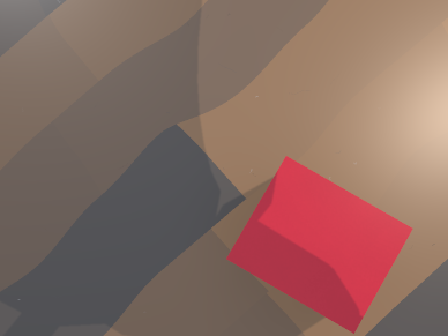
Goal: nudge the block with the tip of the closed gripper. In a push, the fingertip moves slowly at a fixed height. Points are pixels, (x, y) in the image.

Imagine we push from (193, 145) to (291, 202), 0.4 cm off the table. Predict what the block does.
It slides, and turns clockwise by about 30° (seen from above).

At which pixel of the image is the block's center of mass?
(310, 243)

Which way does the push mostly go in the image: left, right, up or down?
right
